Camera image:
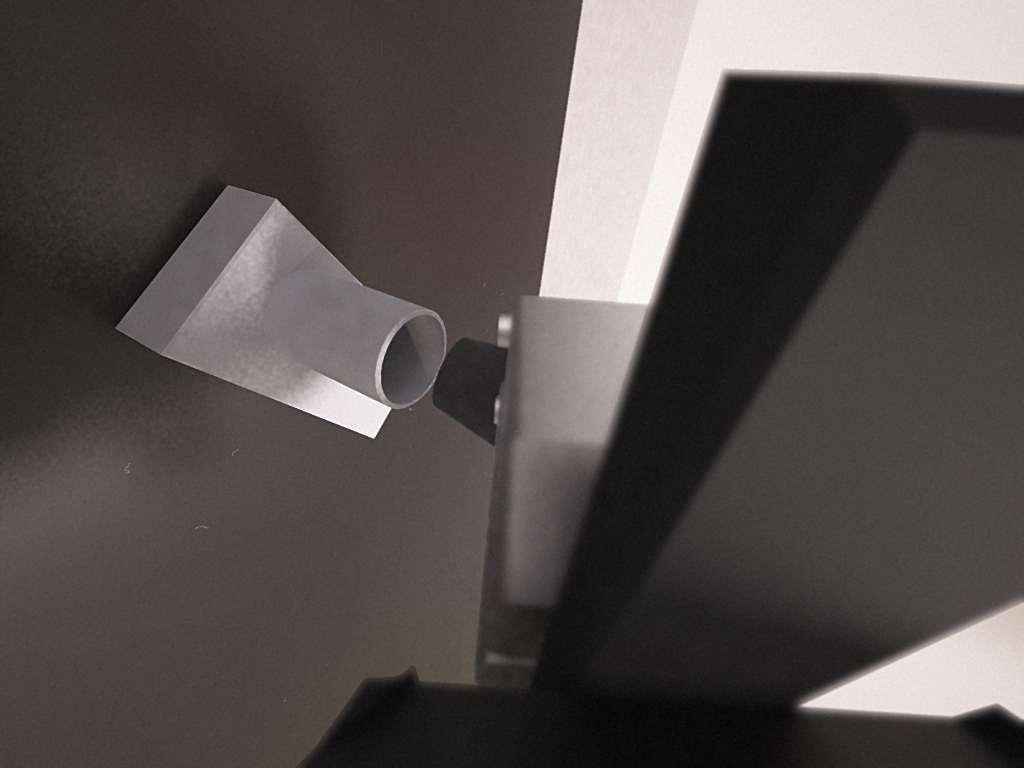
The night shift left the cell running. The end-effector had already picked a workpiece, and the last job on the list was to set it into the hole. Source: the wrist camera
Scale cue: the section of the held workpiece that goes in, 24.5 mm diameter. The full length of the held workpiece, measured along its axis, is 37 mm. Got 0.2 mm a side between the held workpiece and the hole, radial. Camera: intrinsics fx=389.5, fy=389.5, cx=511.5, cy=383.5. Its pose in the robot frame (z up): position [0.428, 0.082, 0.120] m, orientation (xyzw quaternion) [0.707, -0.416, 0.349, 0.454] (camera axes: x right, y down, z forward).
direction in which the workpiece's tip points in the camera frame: [-0.90, -0.40, 0.18]
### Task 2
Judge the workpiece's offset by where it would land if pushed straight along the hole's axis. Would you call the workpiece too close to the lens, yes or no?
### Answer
Yes
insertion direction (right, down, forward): [-0.87, -0.35, 0.35]
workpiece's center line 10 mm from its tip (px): (488, 388)
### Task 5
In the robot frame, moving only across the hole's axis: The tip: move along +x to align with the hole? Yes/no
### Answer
no
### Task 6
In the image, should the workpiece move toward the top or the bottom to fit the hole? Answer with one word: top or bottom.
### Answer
bottom
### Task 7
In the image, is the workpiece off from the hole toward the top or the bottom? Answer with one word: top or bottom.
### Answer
top
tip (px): (452, 372)
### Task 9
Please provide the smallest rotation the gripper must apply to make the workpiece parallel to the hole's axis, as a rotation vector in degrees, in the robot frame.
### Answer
[-10, 1, 0]
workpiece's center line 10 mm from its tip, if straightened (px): (487, 386)
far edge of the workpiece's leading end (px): (463, 377)
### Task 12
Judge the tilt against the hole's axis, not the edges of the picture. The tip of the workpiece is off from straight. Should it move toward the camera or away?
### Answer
away
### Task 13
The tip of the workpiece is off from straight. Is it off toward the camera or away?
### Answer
toward
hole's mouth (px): (415, 360)
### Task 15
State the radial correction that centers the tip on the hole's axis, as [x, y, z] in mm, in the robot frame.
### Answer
[-0.8, -0.9, 0.0]
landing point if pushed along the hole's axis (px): (415, 356)
